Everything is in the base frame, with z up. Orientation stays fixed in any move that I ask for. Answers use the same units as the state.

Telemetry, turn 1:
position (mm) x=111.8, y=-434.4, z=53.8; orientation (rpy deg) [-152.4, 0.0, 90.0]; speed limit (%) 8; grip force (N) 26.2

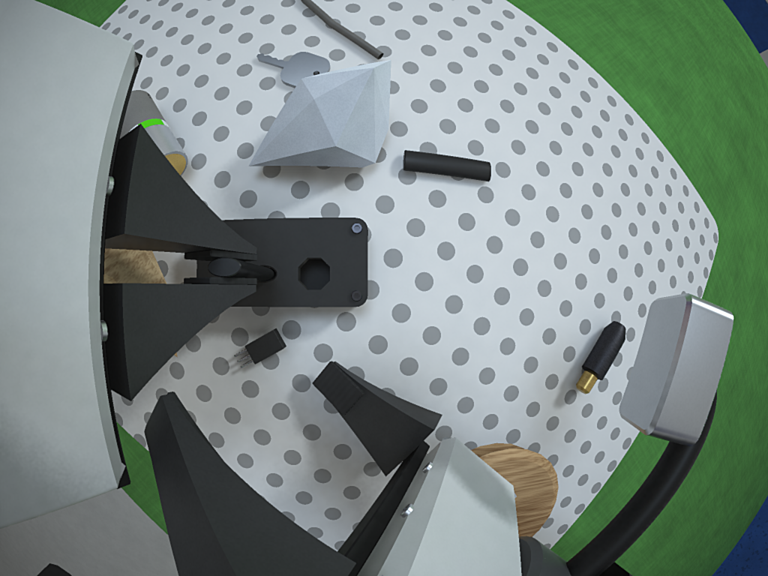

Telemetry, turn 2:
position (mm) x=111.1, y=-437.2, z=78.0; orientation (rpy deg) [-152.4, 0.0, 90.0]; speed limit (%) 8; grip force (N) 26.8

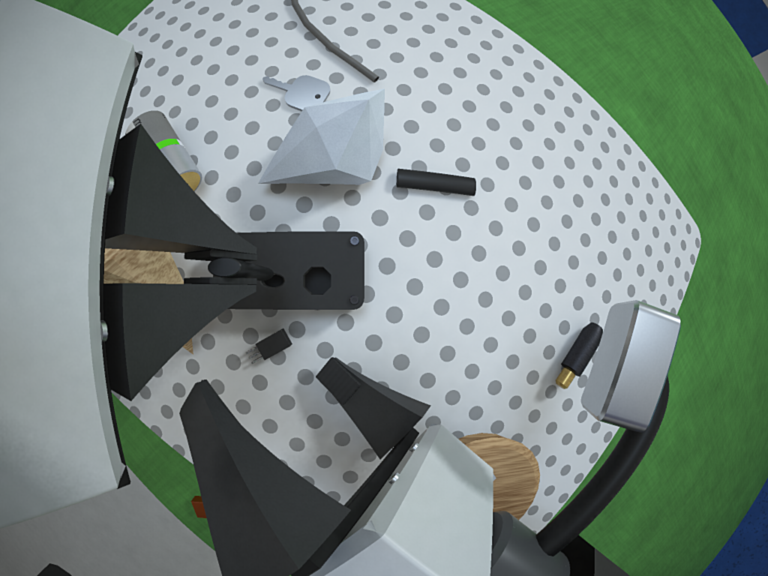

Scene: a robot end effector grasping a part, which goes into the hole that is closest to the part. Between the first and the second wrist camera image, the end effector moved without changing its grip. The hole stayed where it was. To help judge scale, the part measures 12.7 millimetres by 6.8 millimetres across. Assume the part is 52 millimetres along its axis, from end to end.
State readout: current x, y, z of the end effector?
x=111.1, y=-437.2, z=78.0
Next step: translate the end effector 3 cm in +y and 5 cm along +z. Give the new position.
x=111.1, y=-407.2, z=128.0
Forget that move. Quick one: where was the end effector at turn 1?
x=111.8, y=-434.4, z=53.8
